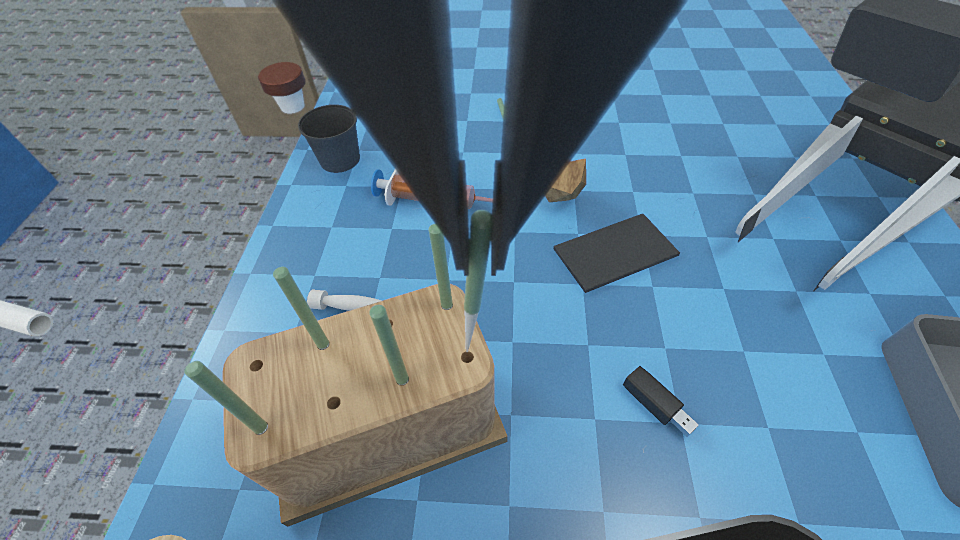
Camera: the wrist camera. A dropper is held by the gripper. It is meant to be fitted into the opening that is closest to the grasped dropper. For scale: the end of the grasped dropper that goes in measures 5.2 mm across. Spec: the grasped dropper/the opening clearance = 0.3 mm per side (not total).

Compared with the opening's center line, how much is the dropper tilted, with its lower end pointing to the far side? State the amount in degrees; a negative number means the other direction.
+10

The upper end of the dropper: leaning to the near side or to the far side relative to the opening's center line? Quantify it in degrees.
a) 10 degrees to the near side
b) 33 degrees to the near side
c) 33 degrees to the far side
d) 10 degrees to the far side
a

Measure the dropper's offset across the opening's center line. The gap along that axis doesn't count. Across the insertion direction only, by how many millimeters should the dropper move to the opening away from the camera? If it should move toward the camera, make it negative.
+1 mm

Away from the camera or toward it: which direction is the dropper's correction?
Away from the camera.

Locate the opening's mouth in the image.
(467, 357)

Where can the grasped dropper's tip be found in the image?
(467, 351)

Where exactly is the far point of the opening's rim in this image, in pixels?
(466, 351)

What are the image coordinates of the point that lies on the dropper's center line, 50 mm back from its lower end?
(472, 304)

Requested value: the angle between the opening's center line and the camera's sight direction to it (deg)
28 degrees

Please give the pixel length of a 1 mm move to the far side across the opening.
2.0

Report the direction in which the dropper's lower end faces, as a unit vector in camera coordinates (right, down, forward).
[-0.06, 0.47, 0.88]

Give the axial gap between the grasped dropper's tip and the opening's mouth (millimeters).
8 mm

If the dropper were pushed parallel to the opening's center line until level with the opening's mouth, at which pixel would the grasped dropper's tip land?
(467, 359)

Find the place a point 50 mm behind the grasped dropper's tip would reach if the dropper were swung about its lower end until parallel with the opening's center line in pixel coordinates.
(459, 283)
